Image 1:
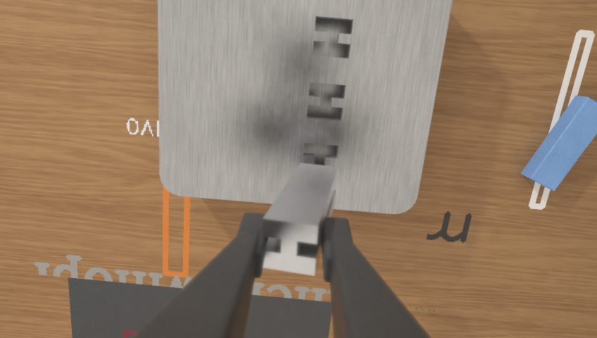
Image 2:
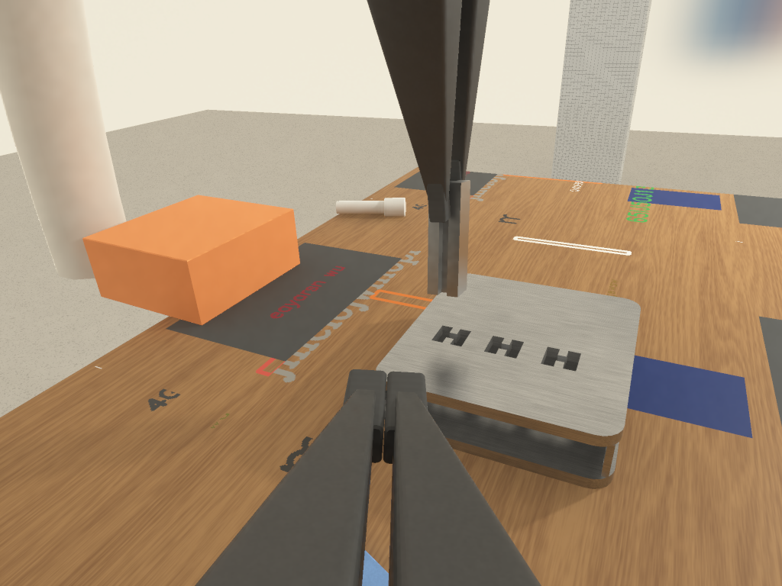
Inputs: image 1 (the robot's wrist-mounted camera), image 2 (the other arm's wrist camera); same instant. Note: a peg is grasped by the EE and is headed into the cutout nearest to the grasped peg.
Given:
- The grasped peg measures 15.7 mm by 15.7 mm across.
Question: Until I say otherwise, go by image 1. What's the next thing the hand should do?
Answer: Tilt the peg's tail end 11° right and 2° up in the image, pivoting on its leading end. Move the peg 2 mm right and 3 mm up in the image. Then push it straight in.
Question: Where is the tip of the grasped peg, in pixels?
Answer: (318, 182)
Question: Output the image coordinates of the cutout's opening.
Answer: (319, 160)
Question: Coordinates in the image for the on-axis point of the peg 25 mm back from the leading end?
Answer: (307, 206)
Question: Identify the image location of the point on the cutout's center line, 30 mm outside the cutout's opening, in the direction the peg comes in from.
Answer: (322, 179)
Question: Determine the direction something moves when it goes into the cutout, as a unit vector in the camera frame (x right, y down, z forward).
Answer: [0.01, -0.26, 0.96]
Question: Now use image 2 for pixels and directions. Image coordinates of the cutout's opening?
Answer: (451, 335)
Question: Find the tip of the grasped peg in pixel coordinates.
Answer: (447, 291)
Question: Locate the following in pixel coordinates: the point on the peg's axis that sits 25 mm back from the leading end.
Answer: (448, 242)
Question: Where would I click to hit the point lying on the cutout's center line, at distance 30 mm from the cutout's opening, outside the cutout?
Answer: (452, 284)
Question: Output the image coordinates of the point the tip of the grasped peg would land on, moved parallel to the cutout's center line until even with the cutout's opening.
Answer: (446, 333)
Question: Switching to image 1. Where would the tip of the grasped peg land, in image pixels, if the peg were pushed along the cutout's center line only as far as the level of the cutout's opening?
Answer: (316, 167)
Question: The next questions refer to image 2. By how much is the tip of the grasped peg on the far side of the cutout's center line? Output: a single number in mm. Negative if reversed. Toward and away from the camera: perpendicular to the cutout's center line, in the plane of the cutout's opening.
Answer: 2
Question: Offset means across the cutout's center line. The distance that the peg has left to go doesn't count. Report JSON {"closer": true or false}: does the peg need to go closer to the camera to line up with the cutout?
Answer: {"closer": true}
